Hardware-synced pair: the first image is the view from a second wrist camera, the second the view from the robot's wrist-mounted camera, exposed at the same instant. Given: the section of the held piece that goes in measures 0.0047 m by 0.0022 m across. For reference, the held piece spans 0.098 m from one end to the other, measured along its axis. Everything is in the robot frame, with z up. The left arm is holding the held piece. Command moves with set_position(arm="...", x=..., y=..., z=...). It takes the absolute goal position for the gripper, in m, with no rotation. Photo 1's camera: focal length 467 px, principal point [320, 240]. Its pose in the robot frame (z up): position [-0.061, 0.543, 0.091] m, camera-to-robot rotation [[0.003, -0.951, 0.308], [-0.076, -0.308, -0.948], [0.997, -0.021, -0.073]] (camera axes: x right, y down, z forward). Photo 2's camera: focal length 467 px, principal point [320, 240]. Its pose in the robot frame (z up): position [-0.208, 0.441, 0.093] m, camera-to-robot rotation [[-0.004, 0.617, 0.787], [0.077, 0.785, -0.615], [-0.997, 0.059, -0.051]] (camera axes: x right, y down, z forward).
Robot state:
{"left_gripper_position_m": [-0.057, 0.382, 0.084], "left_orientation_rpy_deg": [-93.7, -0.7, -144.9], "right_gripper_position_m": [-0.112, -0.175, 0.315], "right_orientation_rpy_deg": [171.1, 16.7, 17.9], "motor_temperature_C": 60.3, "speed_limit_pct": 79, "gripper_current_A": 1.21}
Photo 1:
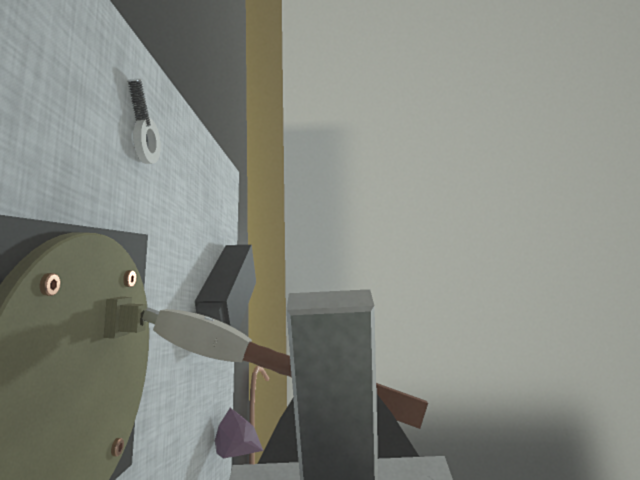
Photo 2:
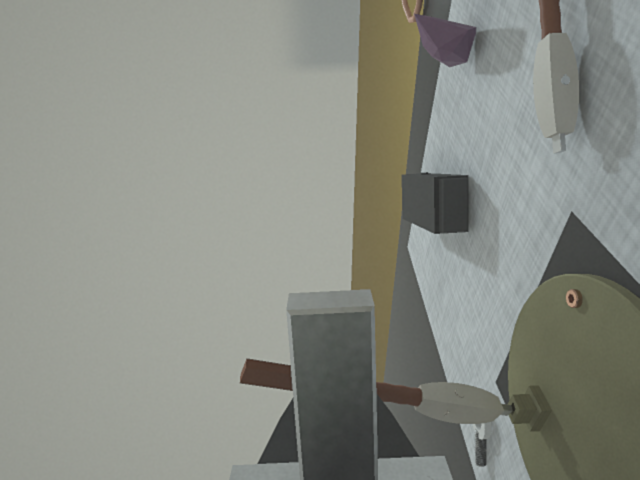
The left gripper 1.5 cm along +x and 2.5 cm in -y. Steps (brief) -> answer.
Now at [-0.057, 0.382, 0.084]
Move by [0.015, -0.025, 0.000]
x: -0.057 + 0.015 = -0.042
y: 0.382 - 0.025 = 0.357
z: 0.084 + 0.000 = 0.084
Answer: set_position(arm="left", x=-0.042, y=0.357, z=0.084)

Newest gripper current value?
1.21 A

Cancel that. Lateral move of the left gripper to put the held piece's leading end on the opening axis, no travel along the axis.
set_position(arm="left", x=-0.058, y=0.382, z=0.084)
